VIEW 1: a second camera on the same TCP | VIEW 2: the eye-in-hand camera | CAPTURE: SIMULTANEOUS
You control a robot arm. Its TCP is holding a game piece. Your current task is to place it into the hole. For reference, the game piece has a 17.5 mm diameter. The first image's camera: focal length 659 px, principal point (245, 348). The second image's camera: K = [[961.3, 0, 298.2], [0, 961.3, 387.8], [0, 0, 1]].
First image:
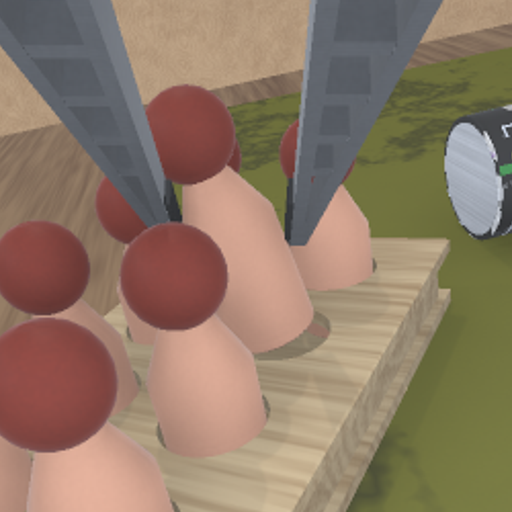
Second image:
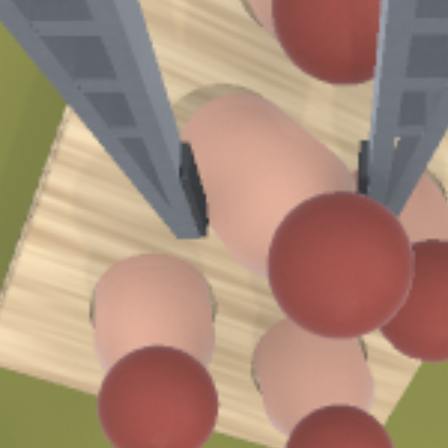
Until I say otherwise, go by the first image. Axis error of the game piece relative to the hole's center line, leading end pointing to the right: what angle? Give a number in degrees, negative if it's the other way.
+11
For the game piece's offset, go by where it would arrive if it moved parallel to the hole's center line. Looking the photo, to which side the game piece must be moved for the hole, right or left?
Right
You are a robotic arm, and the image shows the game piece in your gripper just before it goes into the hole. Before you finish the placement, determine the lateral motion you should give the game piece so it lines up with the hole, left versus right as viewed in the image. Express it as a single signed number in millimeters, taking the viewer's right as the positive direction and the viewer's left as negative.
+2 mm
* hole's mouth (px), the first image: (281, 332)
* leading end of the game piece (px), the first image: (271, 326)
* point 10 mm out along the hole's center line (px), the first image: (273, 287)
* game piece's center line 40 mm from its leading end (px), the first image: (185, 131)
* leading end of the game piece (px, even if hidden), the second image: (236, 155)
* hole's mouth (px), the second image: (223, 152)
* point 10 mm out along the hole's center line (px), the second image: (229, 178)
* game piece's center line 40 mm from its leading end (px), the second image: (342, 268)
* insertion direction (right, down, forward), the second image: [-0.15, -0.54, 0.83]
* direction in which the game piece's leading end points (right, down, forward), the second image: [-0.33, -0.50, 0.80]
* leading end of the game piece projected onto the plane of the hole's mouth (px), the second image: (235, 151)
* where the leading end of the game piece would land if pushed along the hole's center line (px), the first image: (273, 334)
